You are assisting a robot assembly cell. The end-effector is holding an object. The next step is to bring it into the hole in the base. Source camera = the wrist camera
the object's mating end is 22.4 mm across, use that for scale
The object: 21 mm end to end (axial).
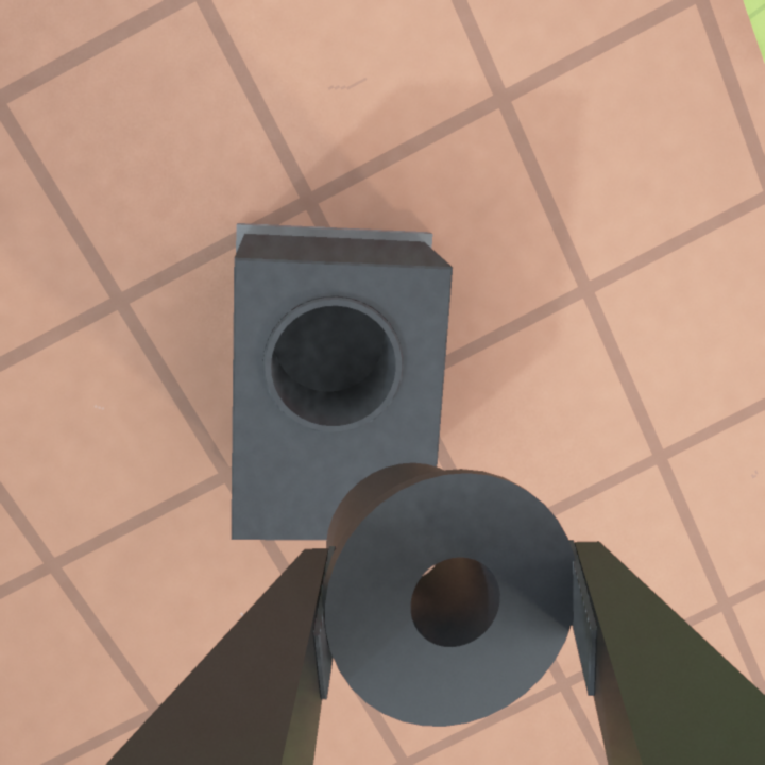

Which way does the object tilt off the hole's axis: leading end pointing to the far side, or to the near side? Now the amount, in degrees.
far side, 5°
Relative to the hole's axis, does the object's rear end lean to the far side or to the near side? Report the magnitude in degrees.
near side, 5°
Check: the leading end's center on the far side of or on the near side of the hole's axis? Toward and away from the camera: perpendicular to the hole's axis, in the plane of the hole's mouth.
far side
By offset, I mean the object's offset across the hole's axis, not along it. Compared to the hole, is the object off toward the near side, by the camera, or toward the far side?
Toward the far side, 11 mm.
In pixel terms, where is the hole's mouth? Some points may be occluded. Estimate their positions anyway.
(333, 367)
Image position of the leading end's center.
(407, 543)
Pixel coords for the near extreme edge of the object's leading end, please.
(388, 466)
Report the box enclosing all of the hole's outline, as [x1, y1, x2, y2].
[271, 305, 395, 425]
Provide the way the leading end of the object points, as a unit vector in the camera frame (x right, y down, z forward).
[-0.24, -0.15, 0.96]
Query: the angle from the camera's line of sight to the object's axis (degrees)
25°
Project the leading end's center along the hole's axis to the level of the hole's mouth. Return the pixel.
(371, 412)
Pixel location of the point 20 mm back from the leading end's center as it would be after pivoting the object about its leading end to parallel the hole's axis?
(428, 621)
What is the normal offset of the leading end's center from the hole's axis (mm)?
12 mm
